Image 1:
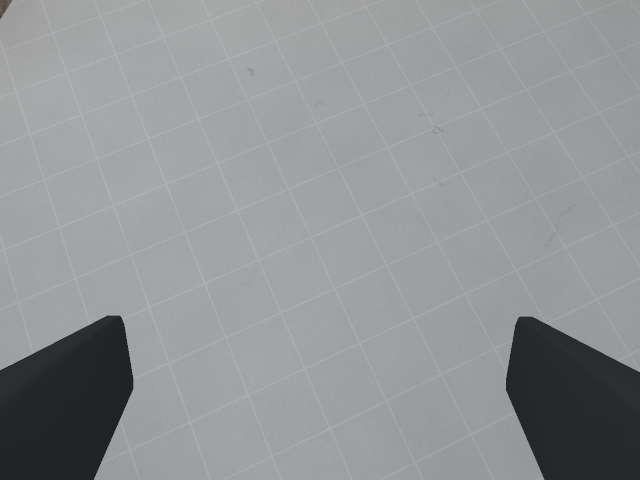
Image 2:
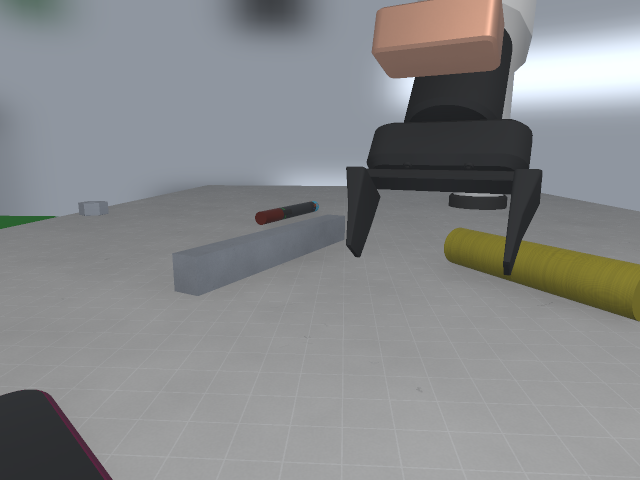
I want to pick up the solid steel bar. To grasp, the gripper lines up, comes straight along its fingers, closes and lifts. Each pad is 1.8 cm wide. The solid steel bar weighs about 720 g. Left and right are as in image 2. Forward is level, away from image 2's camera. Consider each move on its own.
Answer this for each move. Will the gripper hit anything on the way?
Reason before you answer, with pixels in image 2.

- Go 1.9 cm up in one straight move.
Path of the gripper's tip: [423, 260] to [425, 225]
Height above the table: 2.6 cm to 4.5 cm
Nothing is in the way.
Answer: No

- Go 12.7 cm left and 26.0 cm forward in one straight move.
Path of the gripper's tip: [423, 260] to [257, 205]
Height above the table: 2.6 cm to 2.6 cm
After 9.3 cm, a finger hits the solid steel bar at [296, 229].
Answer: Yes

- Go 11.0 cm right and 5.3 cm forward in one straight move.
Path of the gripper's tip: [423, 260] to [569, 241]
Height above the table: 2.6 cm to 2.6 cm
After 4.3 cm, a finger hits the rod at [565, 262].
Answer: Yes

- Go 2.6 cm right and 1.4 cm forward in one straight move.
Path of the gripper's tip: [423, 260] to [463, 254]
Height above the table: 2.6 cm to 2.6 cm
Nothing is in the way.
Answer: No

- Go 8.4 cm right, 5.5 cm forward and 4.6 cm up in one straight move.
Path of the gripper's tip: [423, 260] to [537, 171]
Height above the table: 2.6 cm to 7.2 cm
Nothing is in the way.
Answer: No
